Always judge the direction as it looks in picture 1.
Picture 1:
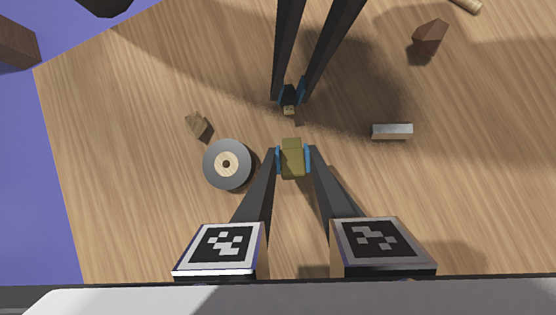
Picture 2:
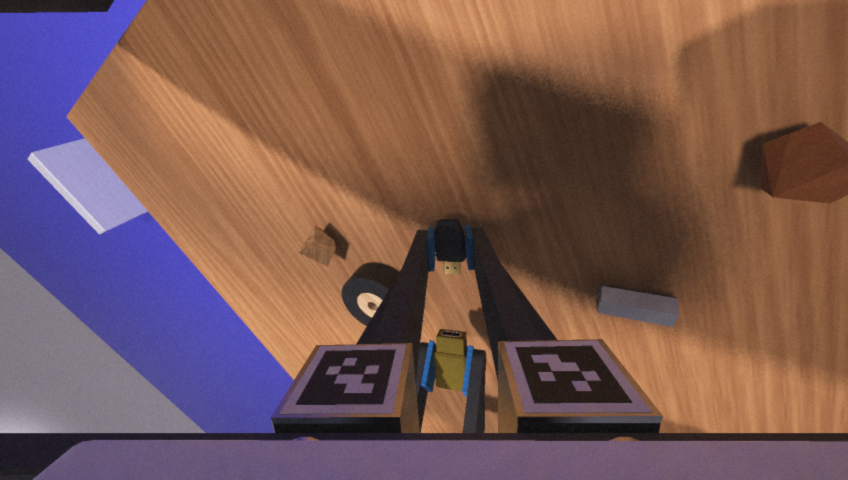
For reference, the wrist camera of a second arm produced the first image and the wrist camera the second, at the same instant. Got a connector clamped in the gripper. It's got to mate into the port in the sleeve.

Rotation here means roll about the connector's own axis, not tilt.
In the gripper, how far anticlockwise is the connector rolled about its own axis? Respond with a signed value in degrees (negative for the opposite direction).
17
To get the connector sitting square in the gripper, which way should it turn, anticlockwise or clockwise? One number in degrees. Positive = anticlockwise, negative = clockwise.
-17
